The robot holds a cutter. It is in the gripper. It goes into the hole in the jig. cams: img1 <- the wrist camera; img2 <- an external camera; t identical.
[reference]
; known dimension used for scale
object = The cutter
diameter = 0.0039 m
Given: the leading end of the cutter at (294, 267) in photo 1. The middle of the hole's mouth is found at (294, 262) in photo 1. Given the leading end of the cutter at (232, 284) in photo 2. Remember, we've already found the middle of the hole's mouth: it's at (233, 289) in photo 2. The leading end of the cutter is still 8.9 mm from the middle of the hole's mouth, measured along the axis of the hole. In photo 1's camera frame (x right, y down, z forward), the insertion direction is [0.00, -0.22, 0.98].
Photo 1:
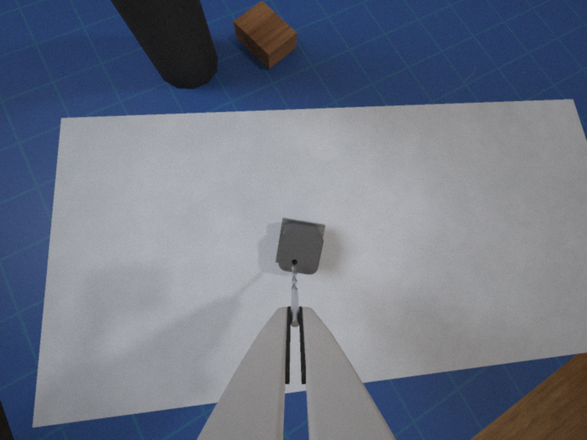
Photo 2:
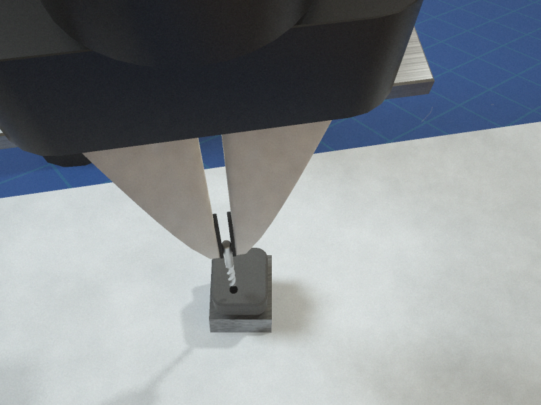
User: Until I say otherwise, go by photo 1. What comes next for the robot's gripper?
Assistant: It's lined up and straight, so guide it straight in.
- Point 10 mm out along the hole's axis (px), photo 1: (294, 268)
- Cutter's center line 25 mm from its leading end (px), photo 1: (294, 285)
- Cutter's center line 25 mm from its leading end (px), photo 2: (230, 269)
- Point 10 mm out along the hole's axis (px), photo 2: (232, 284)
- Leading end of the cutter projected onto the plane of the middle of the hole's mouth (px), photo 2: (233, 289)
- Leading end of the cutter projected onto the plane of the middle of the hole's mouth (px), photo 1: (294, 262)
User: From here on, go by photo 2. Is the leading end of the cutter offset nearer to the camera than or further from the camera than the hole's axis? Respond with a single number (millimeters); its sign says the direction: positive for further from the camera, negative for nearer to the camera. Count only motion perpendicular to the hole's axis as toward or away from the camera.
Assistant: 0
